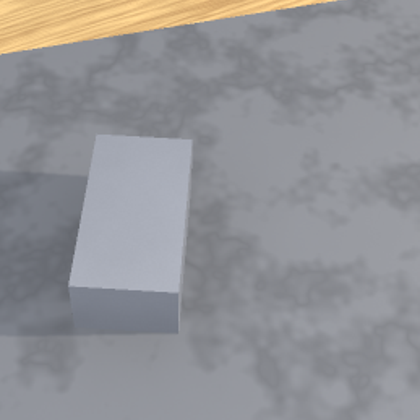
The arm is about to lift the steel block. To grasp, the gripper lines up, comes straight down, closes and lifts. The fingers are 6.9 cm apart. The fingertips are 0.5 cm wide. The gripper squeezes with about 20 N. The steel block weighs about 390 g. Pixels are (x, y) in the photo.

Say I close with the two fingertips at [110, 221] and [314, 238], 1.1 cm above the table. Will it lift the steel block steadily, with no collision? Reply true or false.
false
